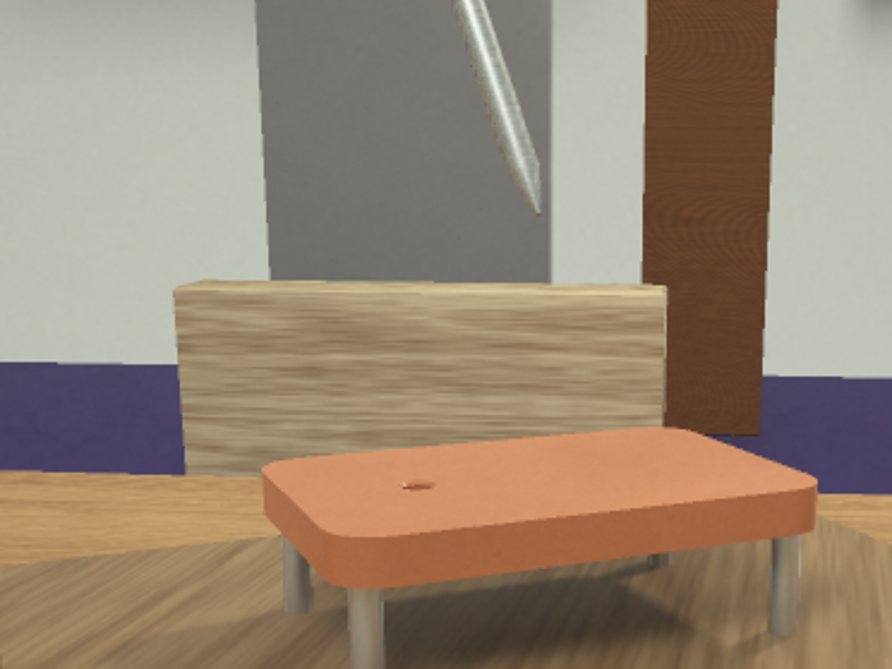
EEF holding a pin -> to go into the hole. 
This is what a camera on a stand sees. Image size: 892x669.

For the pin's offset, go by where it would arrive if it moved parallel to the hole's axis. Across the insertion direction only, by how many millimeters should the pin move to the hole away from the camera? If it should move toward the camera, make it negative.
+35.4 mm

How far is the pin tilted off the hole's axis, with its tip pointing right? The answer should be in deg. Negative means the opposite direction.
+16

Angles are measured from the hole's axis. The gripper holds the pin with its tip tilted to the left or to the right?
The tip is tilted to the right.

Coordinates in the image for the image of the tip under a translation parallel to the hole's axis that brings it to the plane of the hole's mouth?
[539, 544]

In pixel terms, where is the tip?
[538, 214]

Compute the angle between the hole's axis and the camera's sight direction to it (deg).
76°

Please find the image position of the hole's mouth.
[417, 485]

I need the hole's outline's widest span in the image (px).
32 px

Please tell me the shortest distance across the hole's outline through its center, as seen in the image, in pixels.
7 px

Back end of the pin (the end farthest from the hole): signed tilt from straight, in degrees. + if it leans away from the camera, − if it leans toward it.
26°

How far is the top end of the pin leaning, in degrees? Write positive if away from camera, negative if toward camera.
+26°

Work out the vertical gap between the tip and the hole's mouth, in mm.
44.1 mm

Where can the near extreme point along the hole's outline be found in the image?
[417, 489]

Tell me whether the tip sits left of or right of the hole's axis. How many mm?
Right, 17.9 mm

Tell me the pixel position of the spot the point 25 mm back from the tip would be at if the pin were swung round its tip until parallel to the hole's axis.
[538, 6]

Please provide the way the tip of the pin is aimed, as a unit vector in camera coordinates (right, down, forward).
[0.30, 0.94, -0.17]

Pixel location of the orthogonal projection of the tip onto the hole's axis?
[410, 204]
